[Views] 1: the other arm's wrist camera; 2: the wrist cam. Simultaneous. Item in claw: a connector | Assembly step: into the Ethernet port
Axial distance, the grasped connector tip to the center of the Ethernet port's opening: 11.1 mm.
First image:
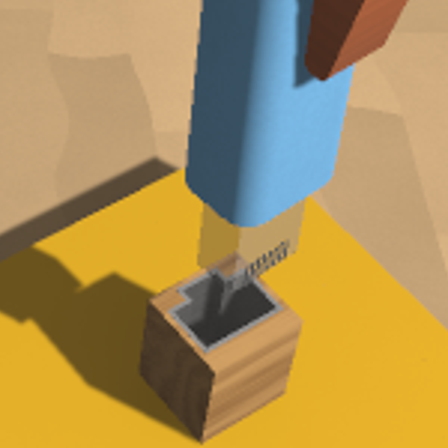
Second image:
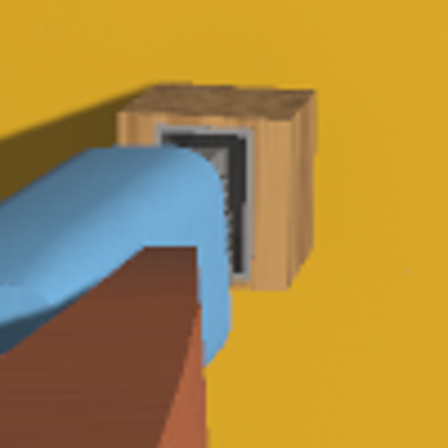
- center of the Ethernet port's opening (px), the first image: (225, 309)
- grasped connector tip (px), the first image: (246, 258)
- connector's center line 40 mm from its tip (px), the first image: (282, 18)
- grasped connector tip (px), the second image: (190, 216)
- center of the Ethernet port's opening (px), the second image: (203, 202)
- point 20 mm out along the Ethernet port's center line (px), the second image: (158, 252)
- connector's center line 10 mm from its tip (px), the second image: (161, 241)
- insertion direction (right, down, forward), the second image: [-0.04, -0.22, 0.97]
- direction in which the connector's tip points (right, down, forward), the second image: [0.00, -0.22, 0.98]
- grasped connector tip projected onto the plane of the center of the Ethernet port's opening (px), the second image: (213, 190)
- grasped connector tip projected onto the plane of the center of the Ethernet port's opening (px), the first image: (236, 310)
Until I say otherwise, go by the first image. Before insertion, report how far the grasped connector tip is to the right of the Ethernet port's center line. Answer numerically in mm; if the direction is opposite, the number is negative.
1.4
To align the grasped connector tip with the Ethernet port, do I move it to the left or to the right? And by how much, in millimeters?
left, 1.4 mm
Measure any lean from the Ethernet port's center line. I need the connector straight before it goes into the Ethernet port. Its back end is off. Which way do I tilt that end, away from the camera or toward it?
Toward the camera.
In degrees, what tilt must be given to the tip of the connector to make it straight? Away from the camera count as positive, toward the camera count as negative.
+2°
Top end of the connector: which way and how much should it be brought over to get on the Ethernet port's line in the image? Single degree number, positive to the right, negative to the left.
2°
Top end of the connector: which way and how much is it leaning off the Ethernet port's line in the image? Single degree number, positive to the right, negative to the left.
-2°
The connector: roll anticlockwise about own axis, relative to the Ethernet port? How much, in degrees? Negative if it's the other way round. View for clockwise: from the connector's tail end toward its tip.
4
